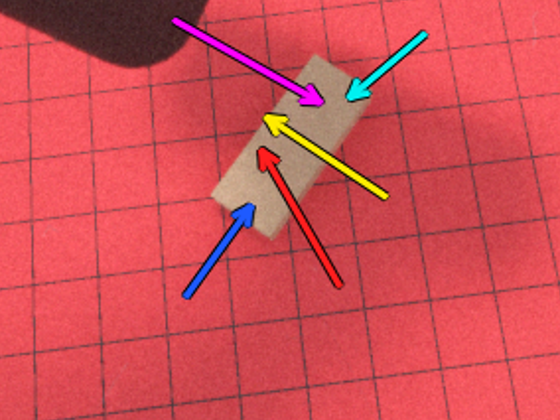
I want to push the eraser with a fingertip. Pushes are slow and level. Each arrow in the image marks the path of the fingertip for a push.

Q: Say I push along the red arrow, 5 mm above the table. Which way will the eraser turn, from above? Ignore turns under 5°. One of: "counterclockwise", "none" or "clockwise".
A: clockwise
